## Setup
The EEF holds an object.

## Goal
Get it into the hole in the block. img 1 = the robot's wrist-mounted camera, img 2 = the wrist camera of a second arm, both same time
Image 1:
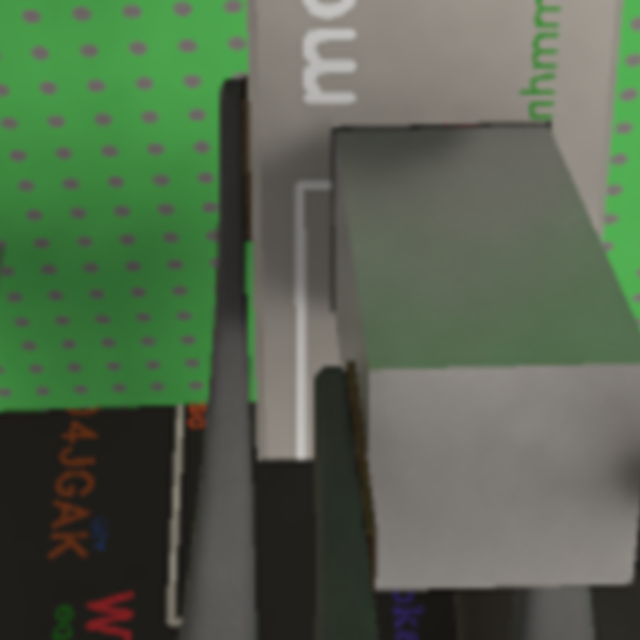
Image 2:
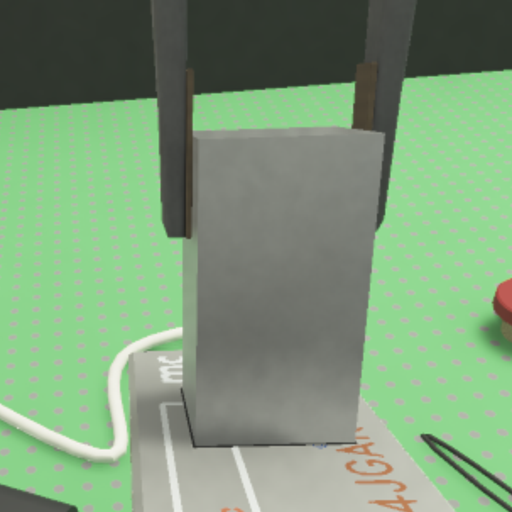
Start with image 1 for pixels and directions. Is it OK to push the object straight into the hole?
Yes. It's lined up and straight, so push it straight in.
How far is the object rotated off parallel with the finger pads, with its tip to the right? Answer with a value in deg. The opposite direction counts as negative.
0.0
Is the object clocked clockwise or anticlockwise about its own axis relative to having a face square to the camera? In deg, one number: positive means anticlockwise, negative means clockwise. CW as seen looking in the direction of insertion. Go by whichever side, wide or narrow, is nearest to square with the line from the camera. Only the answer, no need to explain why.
-14.2
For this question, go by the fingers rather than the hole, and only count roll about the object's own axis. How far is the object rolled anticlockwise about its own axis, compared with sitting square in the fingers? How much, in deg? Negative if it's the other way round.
0.0
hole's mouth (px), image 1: (438, 219)
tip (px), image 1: (438, 220)
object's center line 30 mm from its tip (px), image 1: (486, 405)
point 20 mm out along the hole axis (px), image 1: (467, 334)
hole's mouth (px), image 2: (260, 413)
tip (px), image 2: (260, 412)
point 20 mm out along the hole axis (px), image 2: (266, 280)
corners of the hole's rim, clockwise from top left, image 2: (180, 387), (316, 384), (358, 444), (193, 448)
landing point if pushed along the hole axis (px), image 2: (260, 413)
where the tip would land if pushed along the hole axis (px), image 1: (438, 219)
